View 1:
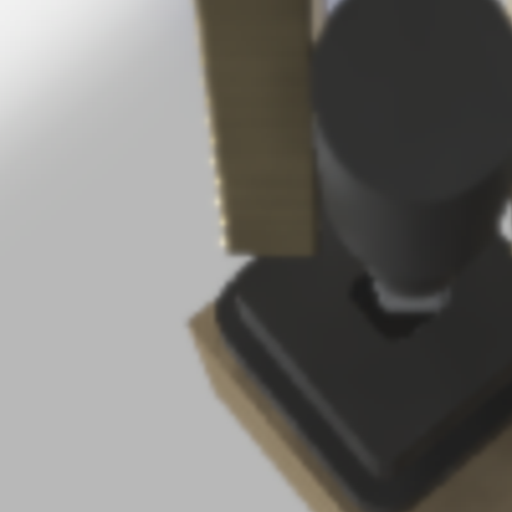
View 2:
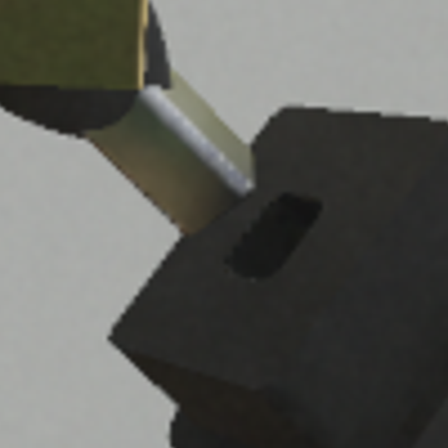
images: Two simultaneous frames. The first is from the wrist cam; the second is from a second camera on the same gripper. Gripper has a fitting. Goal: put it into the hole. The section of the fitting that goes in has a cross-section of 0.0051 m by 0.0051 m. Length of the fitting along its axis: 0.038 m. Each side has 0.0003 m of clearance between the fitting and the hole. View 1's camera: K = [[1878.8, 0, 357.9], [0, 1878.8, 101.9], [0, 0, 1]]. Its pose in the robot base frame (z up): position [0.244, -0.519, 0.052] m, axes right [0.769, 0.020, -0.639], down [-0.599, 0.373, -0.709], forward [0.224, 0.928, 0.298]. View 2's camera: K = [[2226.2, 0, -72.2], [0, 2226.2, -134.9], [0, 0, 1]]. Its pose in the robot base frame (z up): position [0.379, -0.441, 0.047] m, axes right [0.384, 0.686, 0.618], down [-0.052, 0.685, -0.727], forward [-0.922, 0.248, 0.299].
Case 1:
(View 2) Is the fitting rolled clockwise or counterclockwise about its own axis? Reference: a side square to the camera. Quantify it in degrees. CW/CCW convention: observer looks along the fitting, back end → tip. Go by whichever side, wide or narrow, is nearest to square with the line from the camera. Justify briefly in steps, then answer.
Across its tip, its midline runs from (183, 217) to (254, 168)
Square to the camera, that would run from (186, 225) to (251, 160)
So it's rolled about 23° clockwise
So: Clockwise, 23°
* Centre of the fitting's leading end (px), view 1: (413, 276)
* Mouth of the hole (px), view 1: (397, 294)
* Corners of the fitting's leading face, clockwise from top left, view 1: (378, 242), (448, 242), (448, 310), (377, 310)
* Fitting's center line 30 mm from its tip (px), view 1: (417, 128)
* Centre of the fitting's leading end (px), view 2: (218, 192)
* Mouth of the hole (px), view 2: (272, 235)
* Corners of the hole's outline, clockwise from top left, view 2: (274, 192), (328, 201), (270, 281), (218, 269)
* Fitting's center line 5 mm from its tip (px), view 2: (159, 134)
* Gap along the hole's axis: 4.7 mm
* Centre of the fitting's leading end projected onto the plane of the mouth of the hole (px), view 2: (273, 247)
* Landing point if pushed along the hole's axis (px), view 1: (412, 294)
